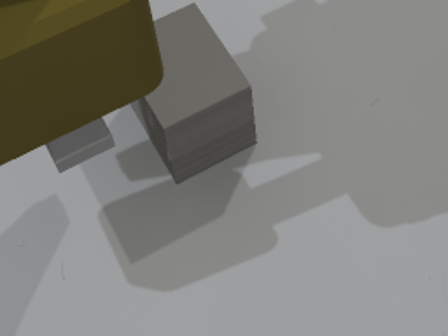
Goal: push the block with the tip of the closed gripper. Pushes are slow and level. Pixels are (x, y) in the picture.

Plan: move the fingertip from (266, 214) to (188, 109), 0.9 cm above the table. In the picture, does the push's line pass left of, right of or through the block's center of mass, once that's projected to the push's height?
Through it

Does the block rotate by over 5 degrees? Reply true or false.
false
